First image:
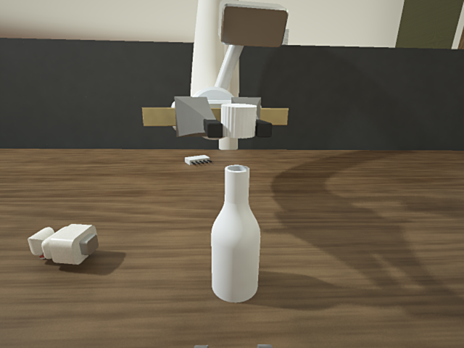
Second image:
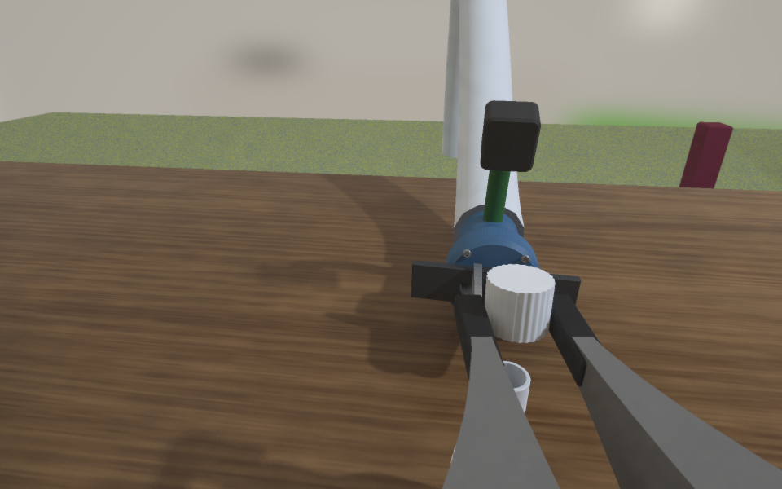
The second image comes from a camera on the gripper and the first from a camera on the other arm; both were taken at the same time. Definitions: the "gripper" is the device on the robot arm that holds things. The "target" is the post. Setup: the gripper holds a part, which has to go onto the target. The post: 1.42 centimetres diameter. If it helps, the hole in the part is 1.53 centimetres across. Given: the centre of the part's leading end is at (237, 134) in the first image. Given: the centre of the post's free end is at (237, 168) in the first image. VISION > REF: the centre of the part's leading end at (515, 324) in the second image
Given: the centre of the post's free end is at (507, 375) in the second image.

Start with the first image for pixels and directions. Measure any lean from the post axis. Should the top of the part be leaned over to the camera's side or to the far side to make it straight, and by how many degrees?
To the far side, 3 degrees.
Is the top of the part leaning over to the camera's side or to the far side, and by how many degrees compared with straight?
To the camera's side, 3 degrees.
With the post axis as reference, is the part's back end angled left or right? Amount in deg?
1 degree right
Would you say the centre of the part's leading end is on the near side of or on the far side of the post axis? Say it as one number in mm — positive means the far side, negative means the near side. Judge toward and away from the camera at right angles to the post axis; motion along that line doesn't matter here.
0
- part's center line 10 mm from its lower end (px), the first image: (238, 116)
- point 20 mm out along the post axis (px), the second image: (514, 322)
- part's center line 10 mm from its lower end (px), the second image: (518, 295)
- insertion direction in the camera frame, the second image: [0.00, 0.90, 0.43]
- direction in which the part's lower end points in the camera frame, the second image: [0.01, 0.93, 0.37]
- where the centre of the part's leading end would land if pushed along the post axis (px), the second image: (508, 375)
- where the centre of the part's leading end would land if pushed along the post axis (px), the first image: (237, 168)
